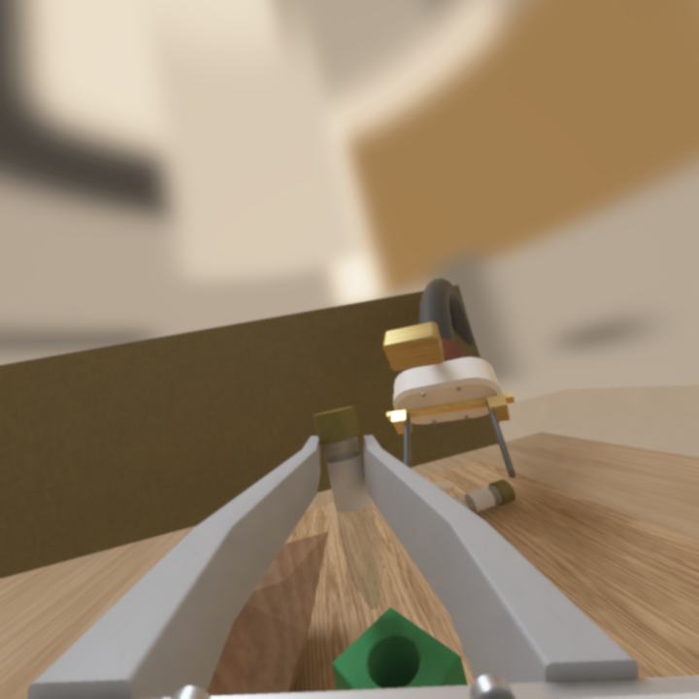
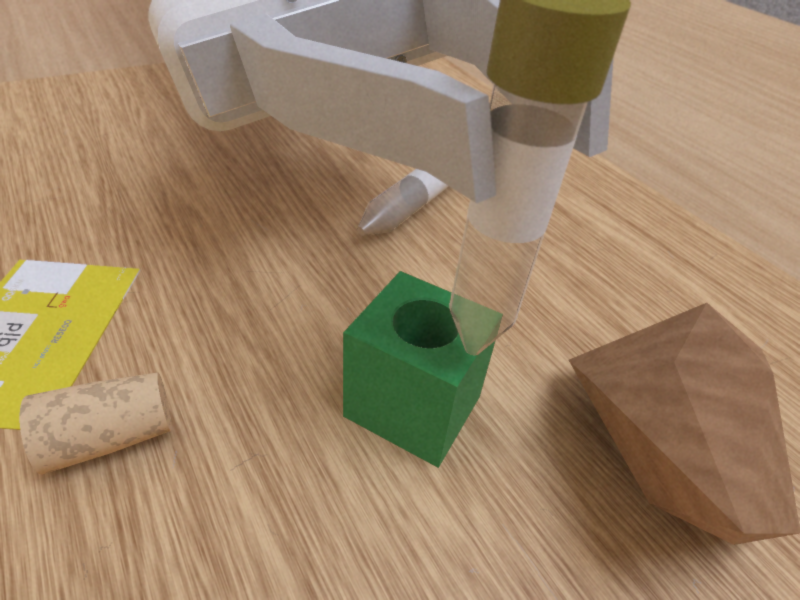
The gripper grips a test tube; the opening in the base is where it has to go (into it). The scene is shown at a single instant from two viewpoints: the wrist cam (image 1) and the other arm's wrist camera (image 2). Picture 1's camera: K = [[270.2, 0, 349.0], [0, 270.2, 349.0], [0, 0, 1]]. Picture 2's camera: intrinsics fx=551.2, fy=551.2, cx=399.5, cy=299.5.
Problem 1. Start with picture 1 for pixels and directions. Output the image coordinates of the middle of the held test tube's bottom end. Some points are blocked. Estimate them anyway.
(374, 605)

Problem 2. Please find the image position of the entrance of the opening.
(393, 658)

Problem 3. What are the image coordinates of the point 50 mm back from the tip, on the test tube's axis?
(351, 496)

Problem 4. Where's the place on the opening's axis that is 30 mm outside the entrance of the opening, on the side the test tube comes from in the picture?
(376, 578)

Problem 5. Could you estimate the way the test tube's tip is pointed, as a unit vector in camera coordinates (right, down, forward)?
[0.22, 0.96, -0.16]

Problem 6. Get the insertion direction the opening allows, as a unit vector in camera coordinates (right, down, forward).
[0.21, 0.97, -0.15]

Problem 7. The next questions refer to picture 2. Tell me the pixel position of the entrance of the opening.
(426, 321)

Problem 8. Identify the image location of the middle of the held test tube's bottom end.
(472, 349)

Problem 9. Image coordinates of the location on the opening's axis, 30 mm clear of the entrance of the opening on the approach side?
(437, 247)

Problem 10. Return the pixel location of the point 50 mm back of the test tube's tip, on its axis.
(510, 205)

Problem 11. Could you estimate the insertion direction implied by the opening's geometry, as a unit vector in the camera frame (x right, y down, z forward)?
[-0.07, 0.73, 0.68]

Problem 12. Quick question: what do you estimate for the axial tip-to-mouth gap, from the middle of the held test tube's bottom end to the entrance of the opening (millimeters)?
6.1 mm

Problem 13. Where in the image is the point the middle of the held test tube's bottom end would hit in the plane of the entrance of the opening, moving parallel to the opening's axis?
(469, 363)

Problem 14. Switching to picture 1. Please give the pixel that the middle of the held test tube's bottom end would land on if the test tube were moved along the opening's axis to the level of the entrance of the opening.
(377, 620)

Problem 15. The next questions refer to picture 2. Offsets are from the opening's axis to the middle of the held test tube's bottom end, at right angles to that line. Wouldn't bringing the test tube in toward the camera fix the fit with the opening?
No

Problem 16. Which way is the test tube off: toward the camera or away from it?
Toward the camera, 13.6 mm.

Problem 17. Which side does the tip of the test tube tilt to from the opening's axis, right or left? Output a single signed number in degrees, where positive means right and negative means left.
-1

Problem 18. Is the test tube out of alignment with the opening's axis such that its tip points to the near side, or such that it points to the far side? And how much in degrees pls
far side, 1°

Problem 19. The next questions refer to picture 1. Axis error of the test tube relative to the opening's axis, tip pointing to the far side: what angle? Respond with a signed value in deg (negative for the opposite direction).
-1

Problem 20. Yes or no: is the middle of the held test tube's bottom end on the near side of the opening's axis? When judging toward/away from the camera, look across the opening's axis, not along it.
no

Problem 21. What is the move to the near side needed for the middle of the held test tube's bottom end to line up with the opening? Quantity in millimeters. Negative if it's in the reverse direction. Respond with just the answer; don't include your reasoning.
20.2
